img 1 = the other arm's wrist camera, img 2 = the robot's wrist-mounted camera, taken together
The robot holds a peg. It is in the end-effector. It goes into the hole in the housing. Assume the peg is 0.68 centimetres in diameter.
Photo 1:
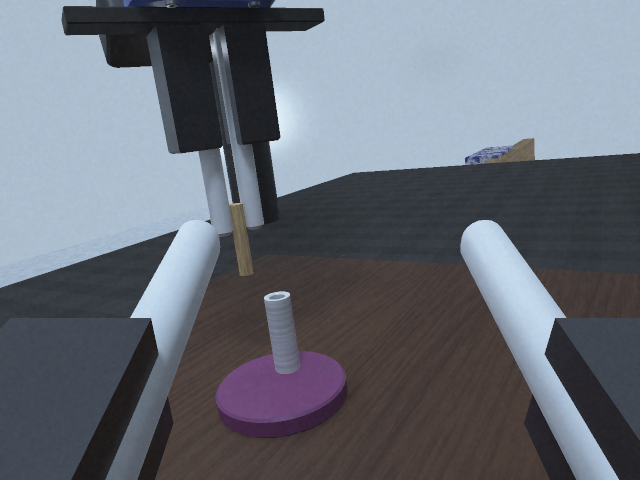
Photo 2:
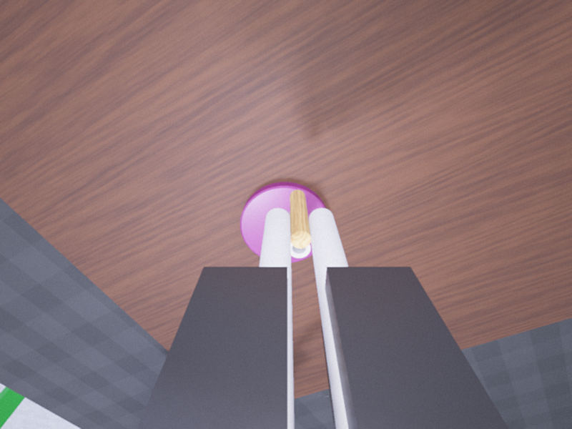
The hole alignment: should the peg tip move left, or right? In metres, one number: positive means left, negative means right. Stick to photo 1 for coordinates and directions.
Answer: -0.012

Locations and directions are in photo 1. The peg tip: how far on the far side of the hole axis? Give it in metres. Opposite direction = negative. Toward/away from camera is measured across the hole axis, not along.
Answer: 0.028

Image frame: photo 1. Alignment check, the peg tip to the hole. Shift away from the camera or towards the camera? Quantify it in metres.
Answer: Towards, 0.028 m

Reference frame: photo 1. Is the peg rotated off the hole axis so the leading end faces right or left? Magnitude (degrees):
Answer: 0.0°

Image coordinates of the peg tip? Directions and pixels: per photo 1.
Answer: (246, 273)

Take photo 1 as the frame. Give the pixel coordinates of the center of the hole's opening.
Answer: (277, 296)

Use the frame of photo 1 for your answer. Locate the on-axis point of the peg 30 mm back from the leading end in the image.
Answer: (236, 212)

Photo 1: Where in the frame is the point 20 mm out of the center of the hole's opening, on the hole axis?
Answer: (270, 251)

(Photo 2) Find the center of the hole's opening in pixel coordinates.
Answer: (299, 248)

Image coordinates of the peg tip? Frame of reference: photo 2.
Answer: (297, 196)

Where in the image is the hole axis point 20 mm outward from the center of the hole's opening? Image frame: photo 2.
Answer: (300, 275)

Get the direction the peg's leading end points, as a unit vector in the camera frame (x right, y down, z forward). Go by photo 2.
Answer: [0.00, -0.48, 0.88]

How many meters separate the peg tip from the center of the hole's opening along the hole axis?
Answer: 0.004 m

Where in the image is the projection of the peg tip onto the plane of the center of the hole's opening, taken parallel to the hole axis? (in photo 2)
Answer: (297, 192)

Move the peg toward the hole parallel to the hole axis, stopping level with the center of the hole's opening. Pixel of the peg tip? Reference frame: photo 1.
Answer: (248, 281)
